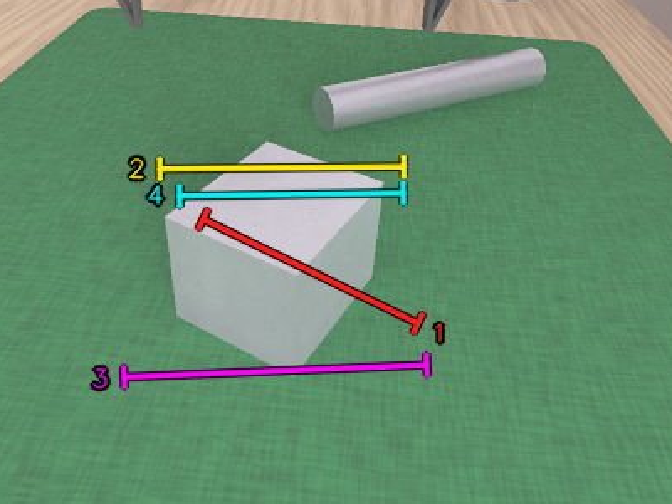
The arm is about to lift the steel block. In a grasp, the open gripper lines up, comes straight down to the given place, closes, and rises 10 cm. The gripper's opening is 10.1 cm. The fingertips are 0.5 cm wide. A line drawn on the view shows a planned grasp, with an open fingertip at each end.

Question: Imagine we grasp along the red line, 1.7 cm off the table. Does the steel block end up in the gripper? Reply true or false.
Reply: true
